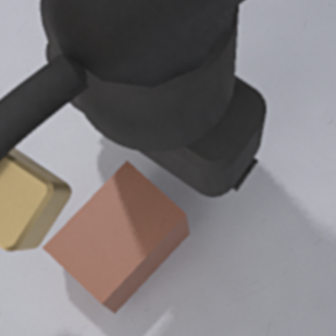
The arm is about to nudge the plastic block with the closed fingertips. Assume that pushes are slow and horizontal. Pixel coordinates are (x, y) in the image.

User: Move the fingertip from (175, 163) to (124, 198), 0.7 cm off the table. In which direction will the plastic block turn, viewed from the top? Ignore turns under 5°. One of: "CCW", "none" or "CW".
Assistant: CCW

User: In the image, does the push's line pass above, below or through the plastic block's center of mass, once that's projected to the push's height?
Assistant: Above it

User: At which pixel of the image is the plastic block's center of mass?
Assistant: (120, 240)

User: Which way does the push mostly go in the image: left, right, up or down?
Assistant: left
